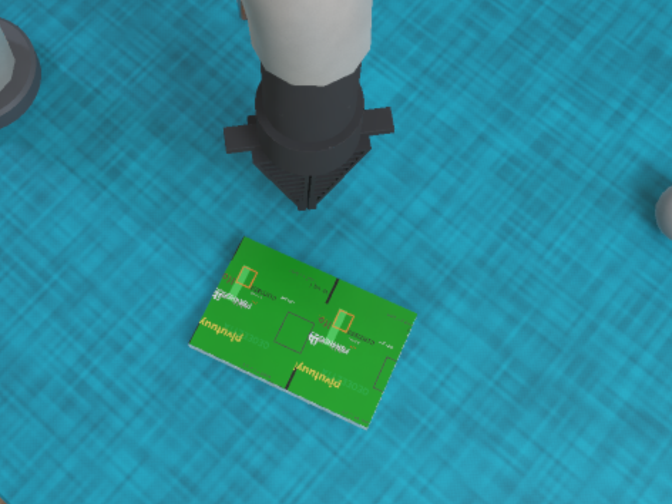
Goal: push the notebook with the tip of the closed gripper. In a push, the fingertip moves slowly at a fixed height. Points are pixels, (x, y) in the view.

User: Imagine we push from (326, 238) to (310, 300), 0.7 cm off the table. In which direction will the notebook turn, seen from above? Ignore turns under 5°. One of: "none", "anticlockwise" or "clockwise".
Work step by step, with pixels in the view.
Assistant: In the view, it goes mostly down.
The center of mass is at (303, 330).
The push's line passes through the center of mass.
Pushing down, through the center of mass, slides it with almost no turn.
Answer: none
